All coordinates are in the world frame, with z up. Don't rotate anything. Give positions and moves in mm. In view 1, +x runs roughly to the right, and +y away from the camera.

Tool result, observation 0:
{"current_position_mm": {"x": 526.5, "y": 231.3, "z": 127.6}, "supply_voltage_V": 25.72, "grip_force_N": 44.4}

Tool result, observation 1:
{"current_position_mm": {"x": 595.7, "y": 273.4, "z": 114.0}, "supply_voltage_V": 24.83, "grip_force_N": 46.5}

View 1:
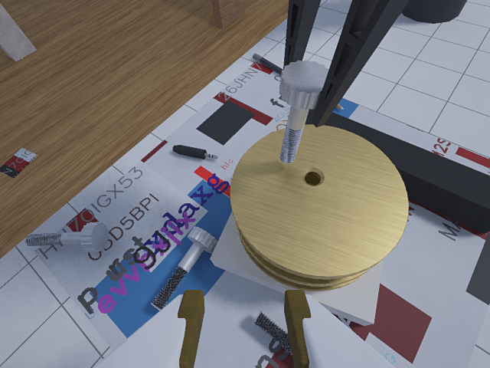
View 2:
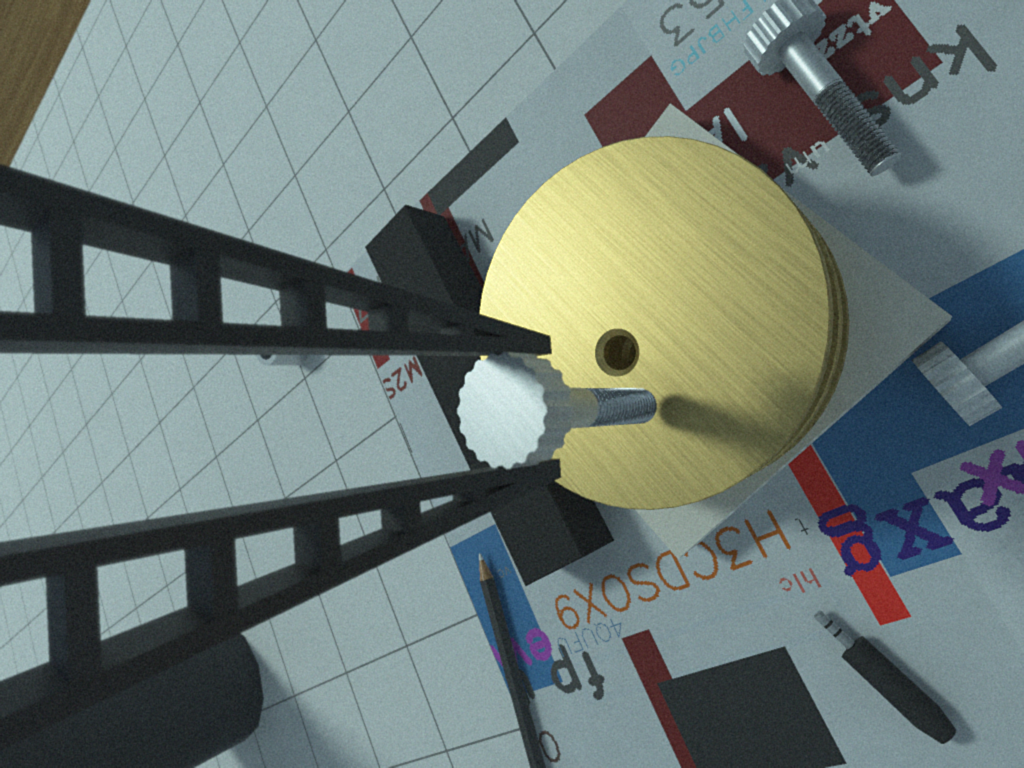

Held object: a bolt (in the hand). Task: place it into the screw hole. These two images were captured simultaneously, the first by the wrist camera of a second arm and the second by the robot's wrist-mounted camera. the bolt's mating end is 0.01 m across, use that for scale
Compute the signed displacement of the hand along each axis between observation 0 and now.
{"x": 69.2, "y": 42.1, "z": -13.6}
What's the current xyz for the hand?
{"x": 595.7, "y": 273.4, "z": 114.0}
